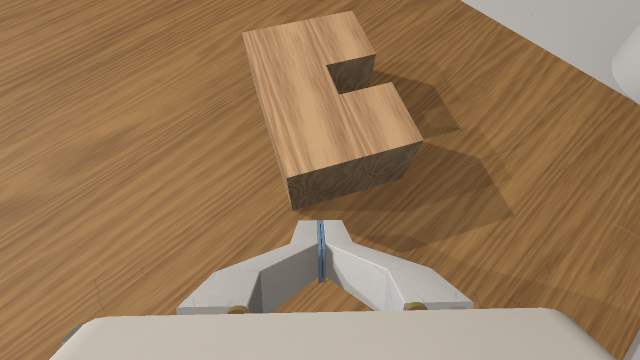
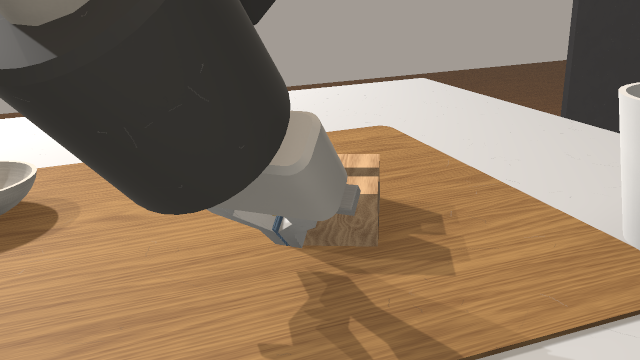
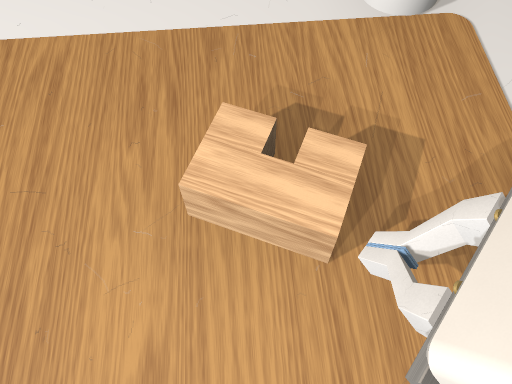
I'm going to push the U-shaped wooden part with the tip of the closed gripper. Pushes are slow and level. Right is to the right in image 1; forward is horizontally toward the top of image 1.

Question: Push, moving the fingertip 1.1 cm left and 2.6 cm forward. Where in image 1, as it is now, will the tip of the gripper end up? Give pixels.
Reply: (294, 174)

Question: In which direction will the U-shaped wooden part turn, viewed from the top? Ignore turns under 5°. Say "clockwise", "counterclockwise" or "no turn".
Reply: clockwise

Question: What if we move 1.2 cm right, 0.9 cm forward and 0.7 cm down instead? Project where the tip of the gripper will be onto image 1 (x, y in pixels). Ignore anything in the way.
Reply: (350, 218)

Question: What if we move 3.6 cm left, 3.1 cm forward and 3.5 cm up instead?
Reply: (210, 107)

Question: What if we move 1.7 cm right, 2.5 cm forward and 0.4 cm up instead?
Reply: (361, 171)
